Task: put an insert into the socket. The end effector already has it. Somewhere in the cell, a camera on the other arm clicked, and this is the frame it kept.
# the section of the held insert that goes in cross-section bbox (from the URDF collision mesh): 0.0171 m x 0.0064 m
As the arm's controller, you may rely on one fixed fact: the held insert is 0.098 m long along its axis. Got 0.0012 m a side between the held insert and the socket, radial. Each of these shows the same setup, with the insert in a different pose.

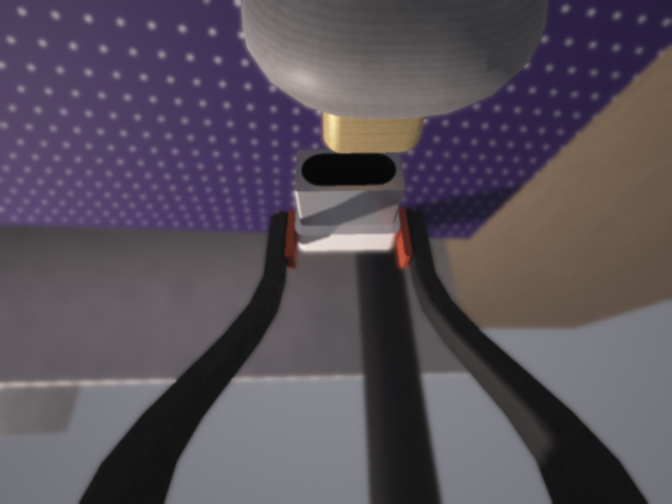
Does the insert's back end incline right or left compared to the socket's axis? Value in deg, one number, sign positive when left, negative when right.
0

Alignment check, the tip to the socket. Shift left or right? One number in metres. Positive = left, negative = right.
0.004

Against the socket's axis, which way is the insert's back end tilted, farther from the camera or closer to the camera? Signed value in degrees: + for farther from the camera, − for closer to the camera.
0

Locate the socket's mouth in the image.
(348, 168)

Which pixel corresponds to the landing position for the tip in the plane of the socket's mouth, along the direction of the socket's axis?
(367, 169)

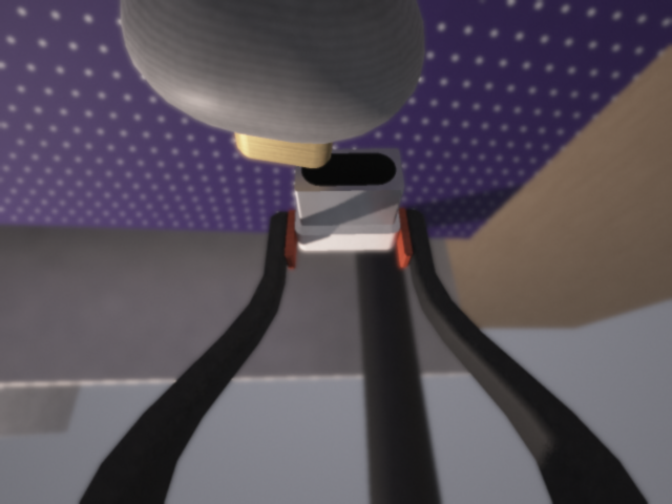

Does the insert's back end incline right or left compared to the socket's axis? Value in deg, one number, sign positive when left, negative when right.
-8

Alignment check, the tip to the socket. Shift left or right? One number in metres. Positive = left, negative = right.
-0.012

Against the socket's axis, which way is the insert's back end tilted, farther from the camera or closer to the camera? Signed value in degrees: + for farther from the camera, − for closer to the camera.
-2

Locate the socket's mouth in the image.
(348, 168)

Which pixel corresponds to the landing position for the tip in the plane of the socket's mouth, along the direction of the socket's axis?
(289, 176)

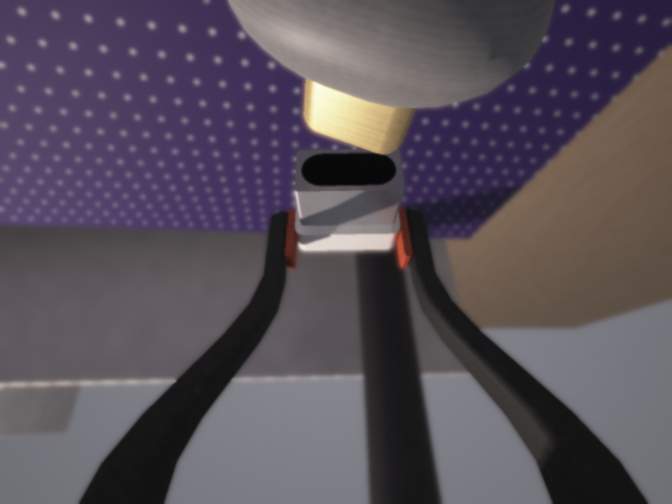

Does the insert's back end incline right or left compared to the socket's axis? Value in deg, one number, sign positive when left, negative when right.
-8

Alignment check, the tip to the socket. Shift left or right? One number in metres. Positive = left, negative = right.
0.000

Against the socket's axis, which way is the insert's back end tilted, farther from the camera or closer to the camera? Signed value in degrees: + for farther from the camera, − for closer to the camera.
1

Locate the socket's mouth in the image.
(348, 168)

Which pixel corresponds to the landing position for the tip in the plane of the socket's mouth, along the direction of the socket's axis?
(349, 177)
